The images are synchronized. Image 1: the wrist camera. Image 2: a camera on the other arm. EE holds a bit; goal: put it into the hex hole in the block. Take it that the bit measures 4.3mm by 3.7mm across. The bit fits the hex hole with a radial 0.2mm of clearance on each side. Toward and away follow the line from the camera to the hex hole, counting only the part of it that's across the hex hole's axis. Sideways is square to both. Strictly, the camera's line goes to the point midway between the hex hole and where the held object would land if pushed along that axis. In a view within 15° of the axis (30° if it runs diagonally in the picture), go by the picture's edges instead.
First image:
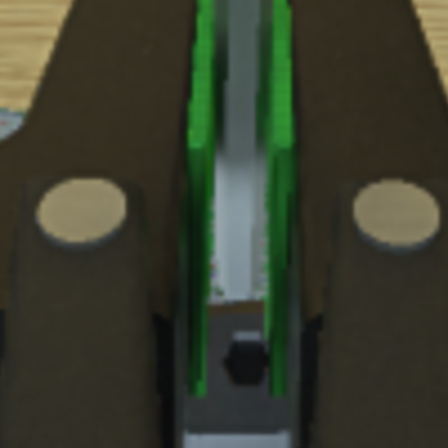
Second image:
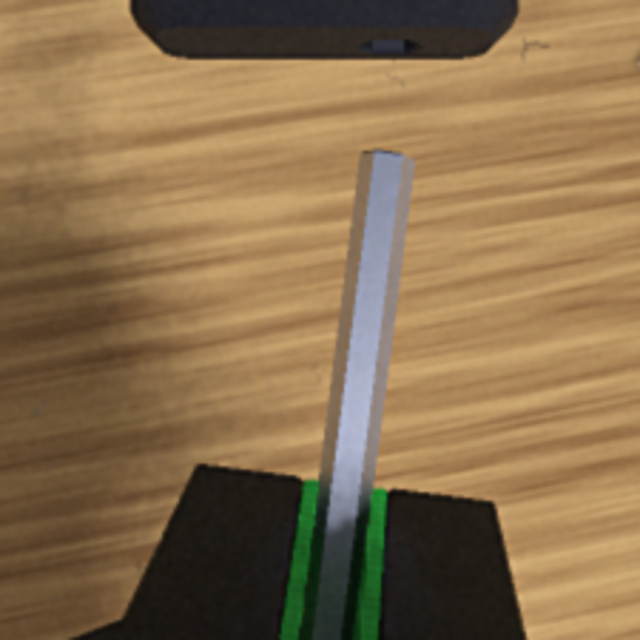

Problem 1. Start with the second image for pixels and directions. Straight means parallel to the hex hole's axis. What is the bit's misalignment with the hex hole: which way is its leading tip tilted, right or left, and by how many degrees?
Right, 8 degrees

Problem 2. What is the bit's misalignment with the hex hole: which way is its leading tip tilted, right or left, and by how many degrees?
Right, 8 degrees

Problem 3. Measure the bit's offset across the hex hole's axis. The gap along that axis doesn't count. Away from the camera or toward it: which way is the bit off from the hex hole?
away

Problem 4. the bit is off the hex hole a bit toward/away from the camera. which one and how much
away, 4.8 mm
